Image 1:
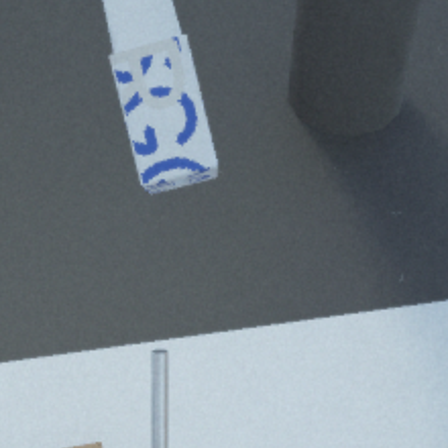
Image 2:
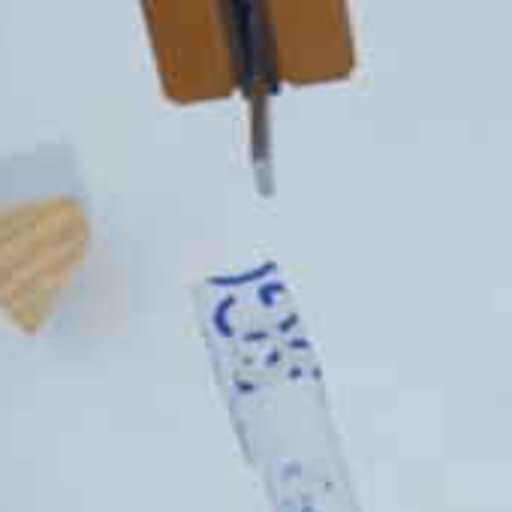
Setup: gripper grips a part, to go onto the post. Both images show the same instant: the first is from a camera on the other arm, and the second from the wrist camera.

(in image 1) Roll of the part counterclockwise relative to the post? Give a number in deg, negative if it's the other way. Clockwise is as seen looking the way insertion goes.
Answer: -3
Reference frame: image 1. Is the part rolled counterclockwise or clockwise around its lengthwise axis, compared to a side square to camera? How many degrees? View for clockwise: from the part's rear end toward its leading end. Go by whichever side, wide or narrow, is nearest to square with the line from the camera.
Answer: Clockwise, 1°
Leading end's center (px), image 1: x=181, y=181
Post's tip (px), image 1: x=160, y=351
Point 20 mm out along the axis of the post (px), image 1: x=159, y=213
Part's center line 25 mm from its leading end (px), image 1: x=139, y=7
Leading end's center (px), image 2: x=242, y=313
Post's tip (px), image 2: x=263, y=178
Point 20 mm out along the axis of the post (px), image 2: x=267, y=284
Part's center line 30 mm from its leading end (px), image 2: x=311, y=492
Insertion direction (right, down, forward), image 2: [-0.09, -0.80, 0.60]
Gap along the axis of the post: 24.5 mm
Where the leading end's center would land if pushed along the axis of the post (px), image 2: x=239, y=181
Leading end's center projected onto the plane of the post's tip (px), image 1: x=181, y=351
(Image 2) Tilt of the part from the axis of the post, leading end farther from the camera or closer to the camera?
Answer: Farther
